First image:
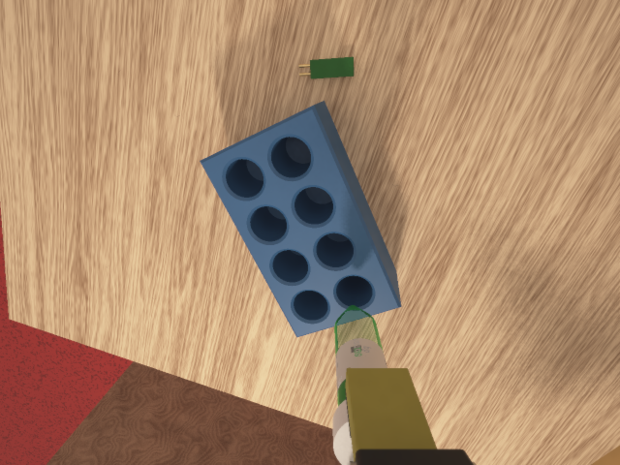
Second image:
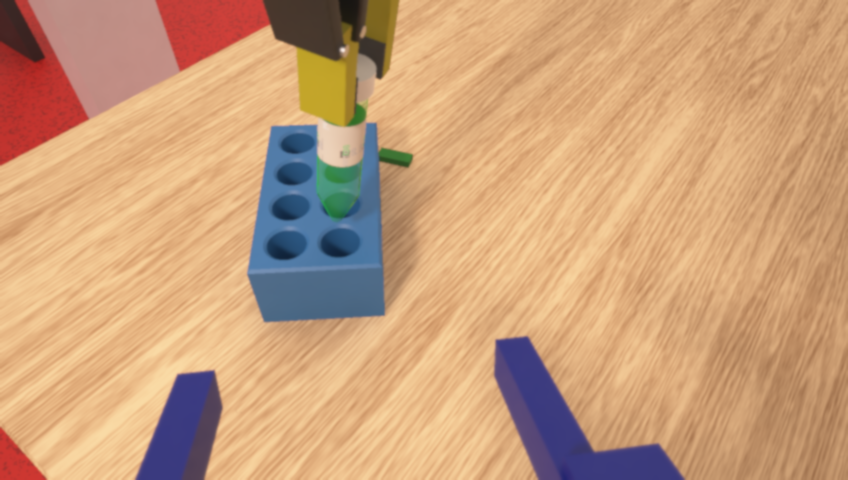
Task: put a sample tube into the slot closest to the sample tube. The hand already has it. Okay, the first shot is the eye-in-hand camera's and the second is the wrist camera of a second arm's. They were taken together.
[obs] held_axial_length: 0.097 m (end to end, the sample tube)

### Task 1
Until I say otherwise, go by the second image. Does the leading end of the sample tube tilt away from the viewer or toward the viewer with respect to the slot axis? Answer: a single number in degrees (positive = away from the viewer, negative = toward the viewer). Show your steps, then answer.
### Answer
Leading end at (336, 218)
50 mm back along its center line: (340, 149)
If it were straight, that would be at (326, 150)
The difference has a component of 0.7 px away from the viewer
At about 1.25 px/mm, that's 0.7 / 1.25 = 0.6 mm
Its tail end leans asin(0.6 / 50) = 1° that way, so its leading end points toward the viewer
=> -1

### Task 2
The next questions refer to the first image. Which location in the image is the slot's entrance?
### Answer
(354, 293)

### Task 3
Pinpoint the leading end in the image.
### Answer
(352, 309)

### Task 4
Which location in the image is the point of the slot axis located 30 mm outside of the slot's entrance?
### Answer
(352, 320)

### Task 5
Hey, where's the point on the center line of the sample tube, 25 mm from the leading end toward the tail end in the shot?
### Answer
(356, 332)

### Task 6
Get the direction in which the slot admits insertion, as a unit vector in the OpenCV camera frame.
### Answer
[0.15, -0.38, 0.91]

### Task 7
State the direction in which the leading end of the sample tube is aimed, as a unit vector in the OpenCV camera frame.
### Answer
[0.04, -0.30, 0.95]

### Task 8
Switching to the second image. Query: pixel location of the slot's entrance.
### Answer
(340, 240)

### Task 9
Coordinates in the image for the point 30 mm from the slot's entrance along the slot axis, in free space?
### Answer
(334, 205)

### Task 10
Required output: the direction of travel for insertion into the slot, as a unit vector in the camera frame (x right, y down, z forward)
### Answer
[-0.02, 0.66, 0.75]

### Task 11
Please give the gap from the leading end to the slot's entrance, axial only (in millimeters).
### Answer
18.8

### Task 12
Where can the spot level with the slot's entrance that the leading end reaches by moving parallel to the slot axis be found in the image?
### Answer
(339, 240)

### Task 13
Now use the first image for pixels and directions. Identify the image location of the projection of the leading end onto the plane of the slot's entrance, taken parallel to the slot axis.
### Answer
(353, 293)

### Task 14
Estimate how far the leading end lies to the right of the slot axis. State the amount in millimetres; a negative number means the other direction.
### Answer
-0.2

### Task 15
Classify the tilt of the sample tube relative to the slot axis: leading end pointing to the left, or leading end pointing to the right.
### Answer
Left
